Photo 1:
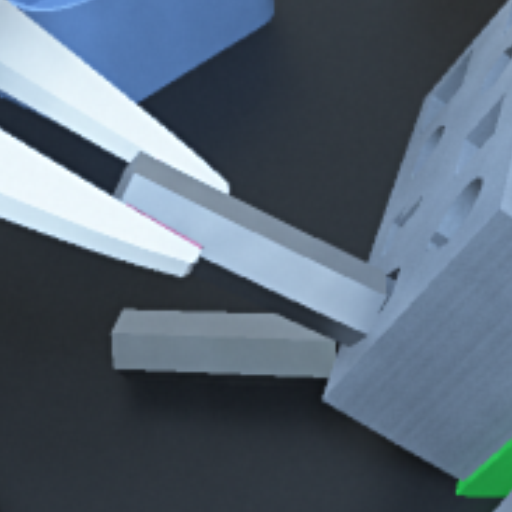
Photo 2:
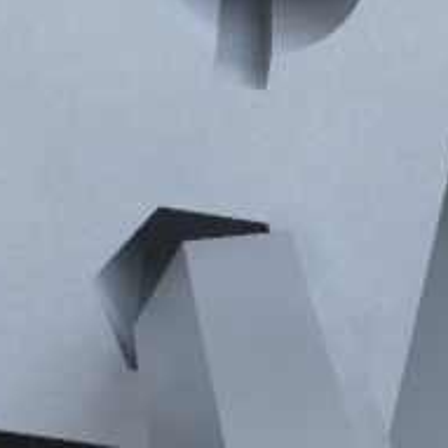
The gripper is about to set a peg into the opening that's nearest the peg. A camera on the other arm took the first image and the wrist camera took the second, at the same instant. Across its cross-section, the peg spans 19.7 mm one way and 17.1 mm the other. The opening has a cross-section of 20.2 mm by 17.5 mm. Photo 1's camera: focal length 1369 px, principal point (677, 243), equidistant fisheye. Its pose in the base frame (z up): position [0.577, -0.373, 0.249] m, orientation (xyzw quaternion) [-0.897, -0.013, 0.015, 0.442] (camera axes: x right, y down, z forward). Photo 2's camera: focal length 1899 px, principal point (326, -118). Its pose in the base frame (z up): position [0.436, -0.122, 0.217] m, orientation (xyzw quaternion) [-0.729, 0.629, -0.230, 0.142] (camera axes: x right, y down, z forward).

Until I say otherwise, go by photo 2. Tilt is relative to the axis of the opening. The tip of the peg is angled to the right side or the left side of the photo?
It is angled to the left side.
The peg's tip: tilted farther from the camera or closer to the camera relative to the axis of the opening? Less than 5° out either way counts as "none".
none
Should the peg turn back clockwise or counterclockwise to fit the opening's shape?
clockwise
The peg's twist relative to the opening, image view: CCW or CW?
CCW
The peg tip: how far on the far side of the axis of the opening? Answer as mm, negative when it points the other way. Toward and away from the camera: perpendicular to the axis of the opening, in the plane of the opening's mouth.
0.8
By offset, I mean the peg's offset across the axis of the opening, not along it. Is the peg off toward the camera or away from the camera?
away from the camera
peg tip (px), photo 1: (367, 309)
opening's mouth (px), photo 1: (377, 301)
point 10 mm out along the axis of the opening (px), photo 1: (342, 279)
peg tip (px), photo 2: (239, 316)
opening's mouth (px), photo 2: (197, 297)
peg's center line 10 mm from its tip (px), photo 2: (254, 380)
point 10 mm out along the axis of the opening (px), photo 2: (193, 357)
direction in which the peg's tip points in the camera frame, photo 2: [-0.18, -0.35, 0.92]
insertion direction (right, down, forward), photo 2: [-0.02, -0.32, 0.95]
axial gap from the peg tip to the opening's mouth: 1.7 mm
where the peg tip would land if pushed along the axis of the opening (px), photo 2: (239, 307)
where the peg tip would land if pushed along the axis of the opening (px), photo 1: (373, 313)
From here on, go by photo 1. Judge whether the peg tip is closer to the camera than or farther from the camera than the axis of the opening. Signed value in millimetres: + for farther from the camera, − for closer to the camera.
-2.8
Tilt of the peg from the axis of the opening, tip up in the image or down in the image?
up
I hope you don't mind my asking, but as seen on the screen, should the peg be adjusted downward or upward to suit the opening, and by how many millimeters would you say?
Upward, 2.9 mm
